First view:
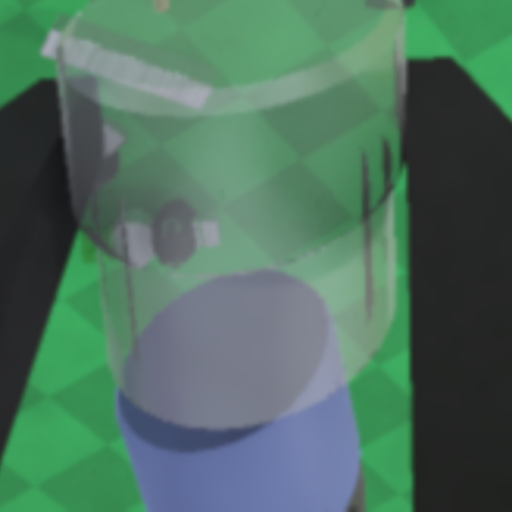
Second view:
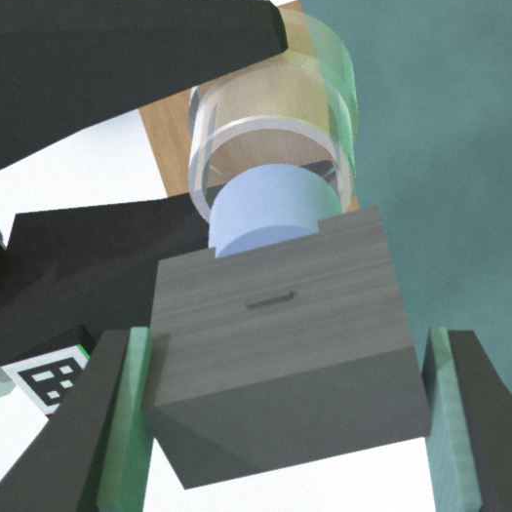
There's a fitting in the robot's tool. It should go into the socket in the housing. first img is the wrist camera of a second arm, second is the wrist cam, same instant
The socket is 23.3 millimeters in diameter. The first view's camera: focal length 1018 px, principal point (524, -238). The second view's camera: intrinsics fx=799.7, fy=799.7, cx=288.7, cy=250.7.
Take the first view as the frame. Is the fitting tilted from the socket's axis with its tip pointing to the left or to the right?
Left

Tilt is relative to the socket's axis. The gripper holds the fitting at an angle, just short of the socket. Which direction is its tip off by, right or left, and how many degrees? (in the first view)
Left, 8 degrees

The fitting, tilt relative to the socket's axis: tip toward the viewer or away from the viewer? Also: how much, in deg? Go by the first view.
4° toward

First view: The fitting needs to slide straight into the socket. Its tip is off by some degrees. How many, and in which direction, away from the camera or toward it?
4 degrees, toward the camera.
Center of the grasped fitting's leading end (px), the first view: (225, 352)
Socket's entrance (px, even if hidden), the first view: (256, 311)
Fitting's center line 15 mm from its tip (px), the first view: (253, 456)
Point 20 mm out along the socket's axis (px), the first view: (266, 471)
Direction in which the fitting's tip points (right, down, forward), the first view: [-0.10, -0.94, -0.34]
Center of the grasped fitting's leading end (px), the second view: (276, 218)
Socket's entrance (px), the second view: (271, 186)
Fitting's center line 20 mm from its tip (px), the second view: (282, 295)
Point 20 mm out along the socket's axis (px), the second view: (269, 272)
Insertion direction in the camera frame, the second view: [0.00, -0.69, 0.72]
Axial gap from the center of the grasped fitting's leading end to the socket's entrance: 4.4 mm
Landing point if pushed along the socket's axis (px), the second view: (276, 201)
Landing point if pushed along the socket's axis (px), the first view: (222, 315)

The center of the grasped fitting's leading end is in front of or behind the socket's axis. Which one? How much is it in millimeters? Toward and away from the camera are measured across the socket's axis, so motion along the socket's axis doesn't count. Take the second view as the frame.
3.1 mm behind
